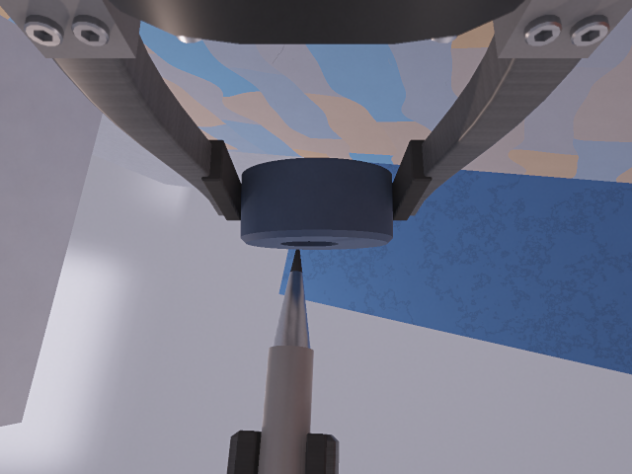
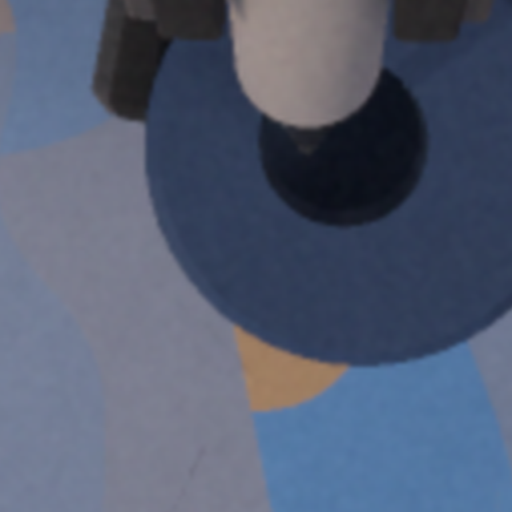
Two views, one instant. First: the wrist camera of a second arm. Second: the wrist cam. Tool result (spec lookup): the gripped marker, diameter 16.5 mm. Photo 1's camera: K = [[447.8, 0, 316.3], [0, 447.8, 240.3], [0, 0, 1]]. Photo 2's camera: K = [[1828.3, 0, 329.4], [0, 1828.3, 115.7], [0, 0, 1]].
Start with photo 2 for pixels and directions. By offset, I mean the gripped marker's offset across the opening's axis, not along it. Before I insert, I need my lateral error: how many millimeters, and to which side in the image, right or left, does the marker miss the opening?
5 mm, left
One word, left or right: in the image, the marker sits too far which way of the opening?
left
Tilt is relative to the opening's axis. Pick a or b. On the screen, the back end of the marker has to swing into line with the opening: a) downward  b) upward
a
